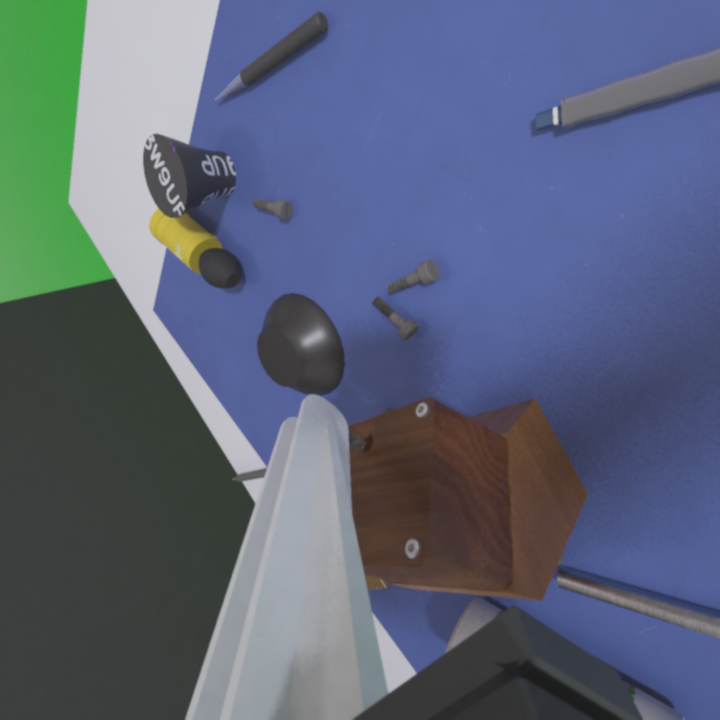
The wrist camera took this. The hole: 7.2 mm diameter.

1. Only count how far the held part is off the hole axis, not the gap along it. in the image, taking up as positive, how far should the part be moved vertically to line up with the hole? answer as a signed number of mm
+1.8 mm
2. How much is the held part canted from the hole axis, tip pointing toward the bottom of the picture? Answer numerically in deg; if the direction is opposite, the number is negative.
3
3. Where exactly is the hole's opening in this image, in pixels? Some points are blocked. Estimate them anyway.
[366, 442]
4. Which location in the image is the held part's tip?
[361, 445]
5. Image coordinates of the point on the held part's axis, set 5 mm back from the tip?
[352, 440]
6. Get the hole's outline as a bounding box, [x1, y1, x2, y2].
[361, 435, 371, 450]
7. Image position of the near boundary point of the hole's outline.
[370, 444]
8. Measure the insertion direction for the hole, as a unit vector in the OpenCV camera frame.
[0.78, 0.42, 0.46]
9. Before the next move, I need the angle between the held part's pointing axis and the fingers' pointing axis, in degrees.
75
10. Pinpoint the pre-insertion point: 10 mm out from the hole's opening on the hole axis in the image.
[348, 435]
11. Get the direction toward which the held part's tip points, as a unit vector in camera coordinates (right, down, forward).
[0.74, 0.46, 0.48]
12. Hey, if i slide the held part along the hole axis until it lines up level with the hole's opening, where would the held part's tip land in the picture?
[365, 446]
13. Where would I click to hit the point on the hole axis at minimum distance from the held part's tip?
[361, 440]
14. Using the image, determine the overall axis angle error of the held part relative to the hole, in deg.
4
